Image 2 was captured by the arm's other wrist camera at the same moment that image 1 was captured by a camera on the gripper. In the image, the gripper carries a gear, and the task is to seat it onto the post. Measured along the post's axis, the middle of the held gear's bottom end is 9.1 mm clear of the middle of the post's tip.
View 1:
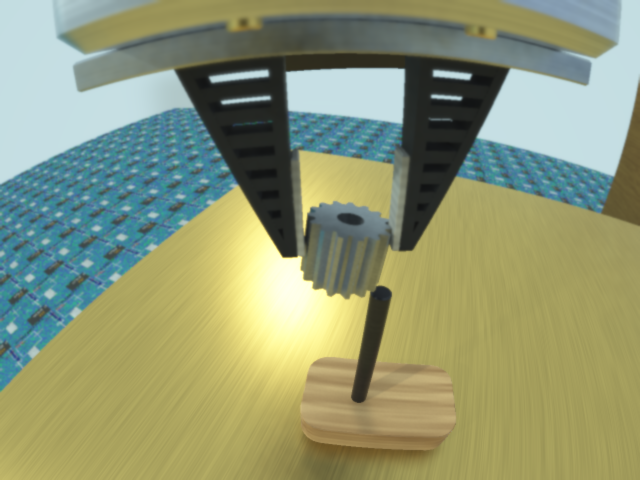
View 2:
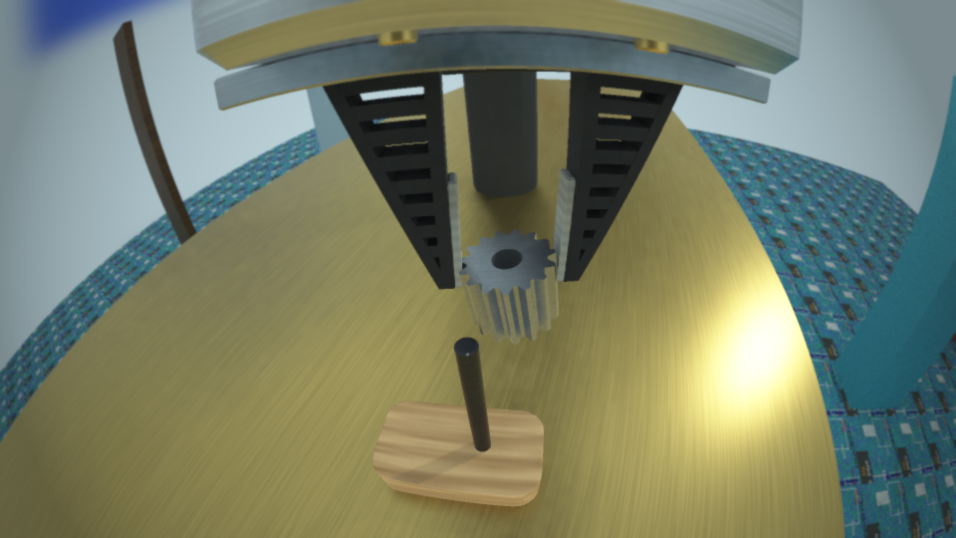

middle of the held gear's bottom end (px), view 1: (339, 273)
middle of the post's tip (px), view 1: (381, 291)
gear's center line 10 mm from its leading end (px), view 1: (346, 242)
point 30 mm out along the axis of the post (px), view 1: (396, 201)
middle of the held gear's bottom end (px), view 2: (515, 309)
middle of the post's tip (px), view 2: (466, 344)
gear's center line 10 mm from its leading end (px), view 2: (510, 280)
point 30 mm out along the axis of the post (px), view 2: (451, 250)
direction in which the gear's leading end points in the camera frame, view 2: [0.19, 0.74, 0.64]
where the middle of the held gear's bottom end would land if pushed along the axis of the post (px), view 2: (516, 334)
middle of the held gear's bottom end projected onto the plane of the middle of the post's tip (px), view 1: (337, 298)
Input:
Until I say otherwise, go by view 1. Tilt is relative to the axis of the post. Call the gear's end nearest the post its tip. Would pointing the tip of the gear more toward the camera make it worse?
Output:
Yes
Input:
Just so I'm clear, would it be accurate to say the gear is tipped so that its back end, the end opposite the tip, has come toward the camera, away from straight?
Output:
No
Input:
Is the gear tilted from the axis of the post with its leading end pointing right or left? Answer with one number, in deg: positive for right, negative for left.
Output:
-6
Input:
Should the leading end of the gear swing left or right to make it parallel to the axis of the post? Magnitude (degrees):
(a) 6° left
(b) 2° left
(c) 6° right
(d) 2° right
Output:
c
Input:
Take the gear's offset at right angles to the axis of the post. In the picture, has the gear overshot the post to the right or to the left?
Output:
It has overshot to the left.
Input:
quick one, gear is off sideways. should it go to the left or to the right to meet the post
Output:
to the right
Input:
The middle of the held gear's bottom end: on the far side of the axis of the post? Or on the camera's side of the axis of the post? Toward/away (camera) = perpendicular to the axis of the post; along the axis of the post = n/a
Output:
camera's side
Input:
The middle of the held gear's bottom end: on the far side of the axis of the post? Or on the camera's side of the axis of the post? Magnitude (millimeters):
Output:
camera's side, 5.3 mm
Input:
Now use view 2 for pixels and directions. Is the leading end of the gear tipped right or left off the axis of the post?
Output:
right
